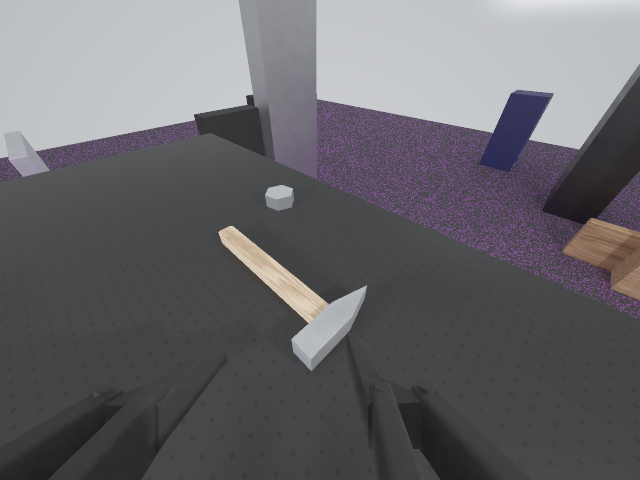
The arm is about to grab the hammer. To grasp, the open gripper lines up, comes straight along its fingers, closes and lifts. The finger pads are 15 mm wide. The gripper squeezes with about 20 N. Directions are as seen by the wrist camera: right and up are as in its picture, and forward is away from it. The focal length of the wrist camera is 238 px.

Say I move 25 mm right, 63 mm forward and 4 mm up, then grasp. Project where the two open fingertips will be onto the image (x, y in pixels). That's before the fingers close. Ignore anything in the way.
(287, 307) and (368, 306)

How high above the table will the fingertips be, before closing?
18 mm

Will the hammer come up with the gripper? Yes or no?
No

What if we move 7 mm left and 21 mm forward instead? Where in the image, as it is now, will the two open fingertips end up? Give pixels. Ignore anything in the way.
(229, 332) and (332, 331)

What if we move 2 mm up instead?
(226, 343) and (346, 343)

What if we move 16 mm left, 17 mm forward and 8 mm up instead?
(211, 322) and (318, 321)

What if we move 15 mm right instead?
(253, 347) and (373, 346)

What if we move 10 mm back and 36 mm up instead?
(219, 285) and (348, 285)

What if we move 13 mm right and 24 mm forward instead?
(260, 330) and (361, 329)

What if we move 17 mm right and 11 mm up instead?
(257, 326) and (376, 325)
